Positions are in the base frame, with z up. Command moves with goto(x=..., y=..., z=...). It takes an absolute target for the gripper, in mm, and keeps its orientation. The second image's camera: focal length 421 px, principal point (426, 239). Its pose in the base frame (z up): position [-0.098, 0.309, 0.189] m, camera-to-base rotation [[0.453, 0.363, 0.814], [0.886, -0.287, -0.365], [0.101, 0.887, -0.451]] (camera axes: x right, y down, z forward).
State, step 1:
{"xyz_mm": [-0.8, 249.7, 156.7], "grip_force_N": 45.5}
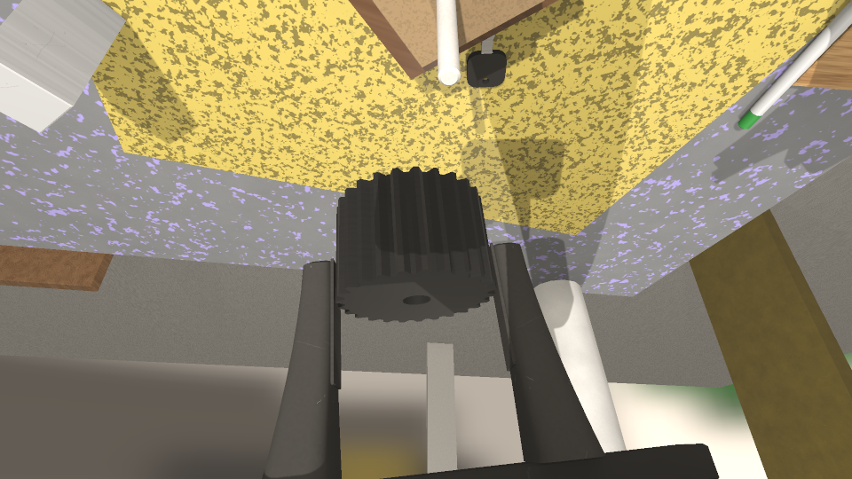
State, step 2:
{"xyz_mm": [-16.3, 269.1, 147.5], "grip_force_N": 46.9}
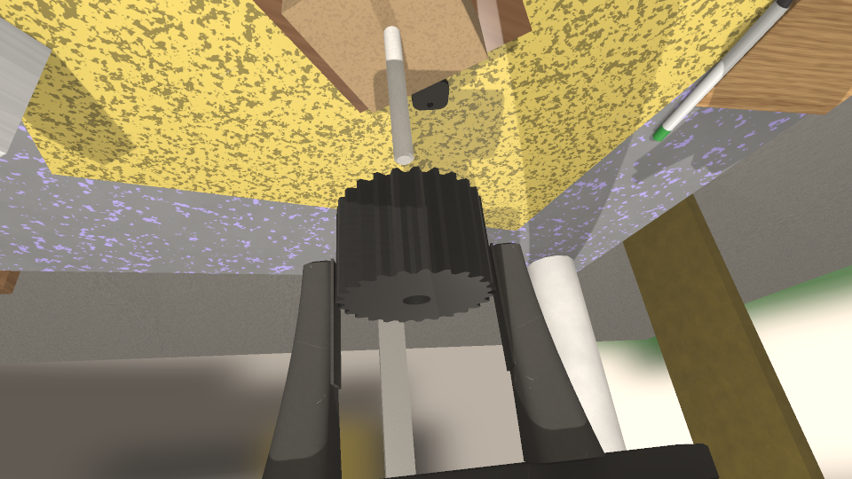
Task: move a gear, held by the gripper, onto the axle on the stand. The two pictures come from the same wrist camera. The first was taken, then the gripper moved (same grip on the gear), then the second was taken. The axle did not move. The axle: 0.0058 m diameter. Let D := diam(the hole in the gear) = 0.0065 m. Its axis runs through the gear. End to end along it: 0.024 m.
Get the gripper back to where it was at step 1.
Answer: goto(x=-0.8, y=249.7, z=156.7)
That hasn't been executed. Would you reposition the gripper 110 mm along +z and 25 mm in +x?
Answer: goto(x=8.7, y=269.1, z=257.5)
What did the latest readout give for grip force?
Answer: 46.9 N
